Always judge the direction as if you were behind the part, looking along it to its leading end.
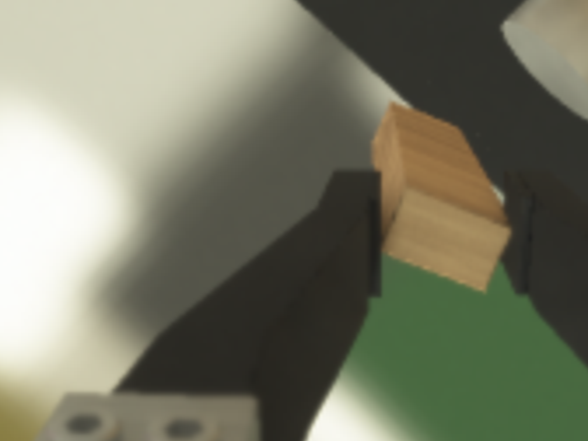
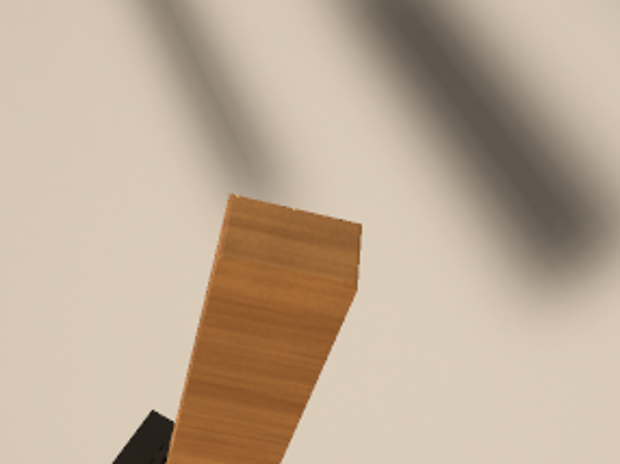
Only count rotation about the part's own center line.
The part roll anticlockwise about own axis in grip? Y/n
no
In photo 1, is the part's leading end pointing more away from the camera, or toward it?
away
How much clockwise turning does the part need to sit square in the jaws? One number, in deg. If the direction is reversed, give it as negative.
-22
